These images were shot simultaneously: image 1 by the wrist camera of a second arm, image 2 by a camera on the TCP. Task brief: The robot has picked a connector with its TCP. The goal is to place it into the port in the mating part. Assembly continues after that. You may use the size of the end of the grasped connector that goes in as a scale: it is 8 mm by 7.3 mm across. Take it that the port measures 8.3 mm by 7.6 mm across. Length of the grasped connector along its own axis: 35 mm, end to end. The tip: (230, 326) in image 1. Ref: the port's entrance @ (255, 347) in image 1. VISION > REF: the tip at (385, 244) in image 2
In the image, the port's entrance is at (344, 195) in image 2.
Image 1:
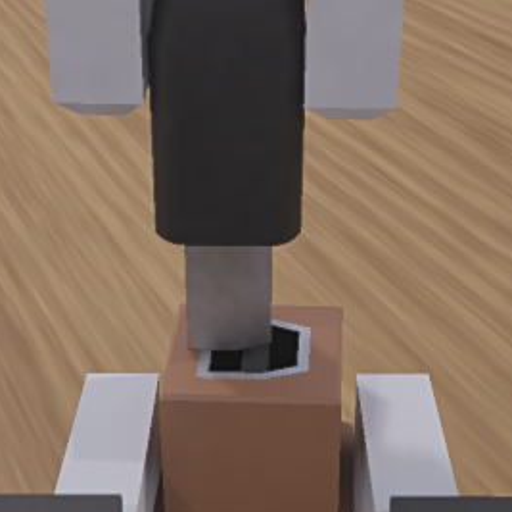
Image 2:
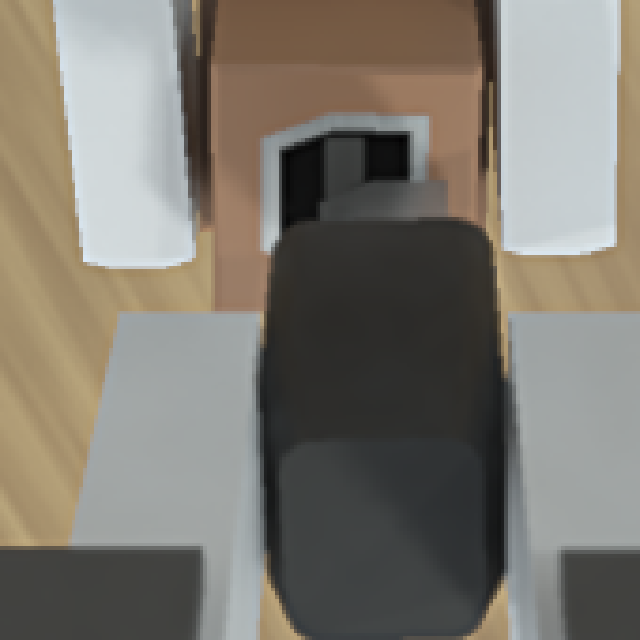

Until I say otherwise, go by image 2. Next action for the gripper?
Tilt the connector's back end 3 degrees to the far side, pivoting on its tip. Turn it 3 degrees clockwise, as seen from its back end. Shift the connector 2 mm left and 3 mm to the near side. Then push it straight in.
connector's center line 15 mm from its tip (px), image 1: (229, 175)
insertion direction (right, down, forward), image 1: [0.02, 0.83, 0.55]
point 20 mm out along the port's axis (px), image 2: (343, 362)
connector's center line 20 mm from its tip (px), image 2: (384, 400)
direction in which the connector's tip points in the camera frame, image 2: [0.05, -0.43, 0.90]
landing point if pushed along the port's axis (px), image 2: (385, 241)
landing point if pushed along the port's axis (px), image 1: (230, 329)
